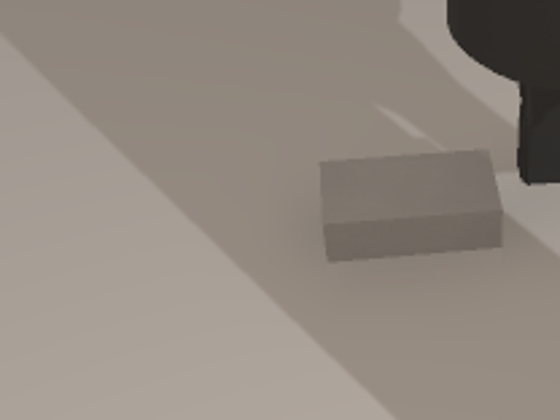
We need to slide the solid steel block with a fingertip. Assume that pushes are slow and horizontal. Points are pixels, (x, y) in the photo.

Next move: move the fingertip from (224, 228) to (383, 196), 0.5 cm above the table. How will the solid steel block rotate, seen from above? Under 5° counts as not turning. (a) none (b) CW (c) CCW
b
